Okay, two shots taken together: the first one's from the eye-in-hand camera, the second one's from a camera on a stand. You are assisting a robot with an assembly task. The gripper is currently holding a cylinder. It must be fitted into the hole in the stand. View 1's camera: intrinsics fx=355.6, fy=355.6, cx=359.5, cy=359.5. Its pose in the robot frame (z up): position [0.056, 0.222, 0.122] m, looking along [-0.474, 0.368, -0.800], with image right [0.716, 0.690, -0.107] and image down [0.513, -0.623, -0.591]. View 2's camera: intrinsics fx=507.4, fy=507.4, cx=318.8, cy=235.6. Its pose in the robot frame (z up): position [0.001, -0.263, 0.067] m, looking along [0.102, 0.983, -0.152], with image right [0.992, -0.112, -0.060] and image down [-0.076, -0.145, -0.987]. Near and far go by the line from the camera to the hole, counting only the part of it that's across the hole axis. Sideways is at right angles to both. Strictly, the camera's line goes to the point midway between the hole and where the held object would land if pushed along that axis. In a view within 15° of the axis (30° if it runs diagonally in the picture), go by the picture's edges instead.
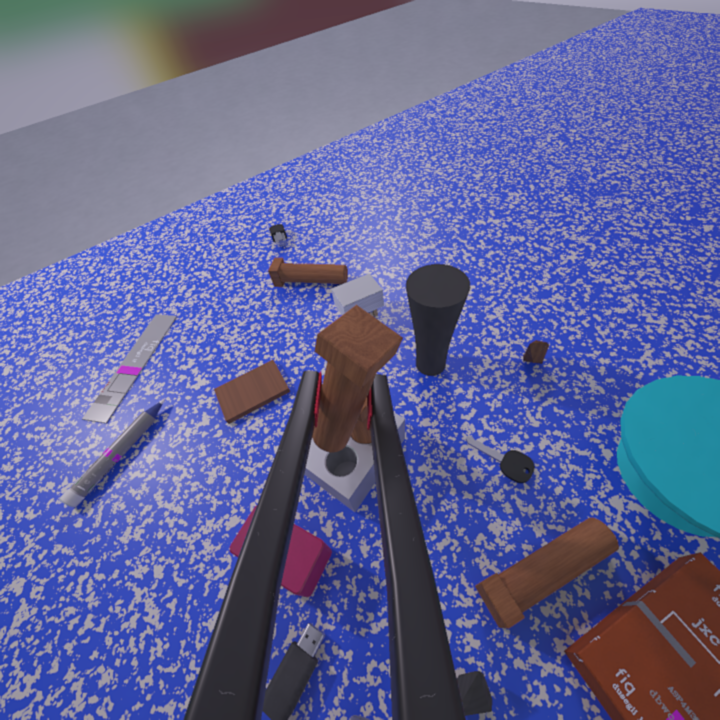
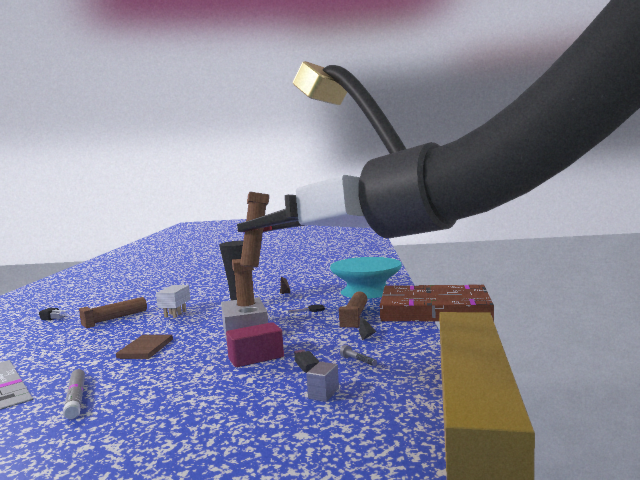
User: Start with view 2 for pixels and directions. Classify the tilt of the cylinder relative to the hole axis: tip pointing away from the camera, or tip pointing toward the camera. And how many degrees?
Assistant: 13.0 degrees toward

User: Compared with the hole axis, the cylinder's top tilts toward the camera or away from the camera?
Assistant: away

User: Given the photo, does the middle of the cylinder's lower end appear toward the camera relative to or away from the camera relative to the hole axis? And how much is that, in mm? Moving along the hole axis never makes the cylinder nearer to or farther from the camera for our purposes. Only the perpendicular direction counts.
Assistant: 2.3 mm toward

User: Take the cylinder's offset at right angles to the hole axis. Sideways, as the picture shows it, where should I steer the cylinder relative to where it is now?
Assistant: Further left

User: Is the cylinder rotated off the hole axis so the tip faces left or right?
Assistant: left

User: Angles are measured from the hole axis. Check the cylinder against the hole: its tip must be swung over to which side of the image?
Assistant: Right
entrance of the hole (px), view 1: (341, 460)
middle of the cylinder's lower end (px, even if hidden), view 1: (330, 435)
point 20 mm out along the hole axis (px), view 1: (336, 447)
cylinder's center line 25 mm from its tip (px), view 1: (338, 410)
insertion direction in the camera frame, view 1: [0.11, 0.59, 0.80]
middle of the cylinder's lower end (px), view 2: (249, 266)
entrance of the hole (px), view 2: (248, 309)
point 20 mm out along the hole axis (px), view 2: (247, 291)
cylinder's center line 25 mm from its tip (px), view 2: (252, 242)
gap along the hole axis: 46.2 mm
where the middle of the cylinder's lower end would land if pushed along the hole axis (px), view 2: (252, 309)
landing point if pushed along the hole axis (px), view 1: (343, 467)
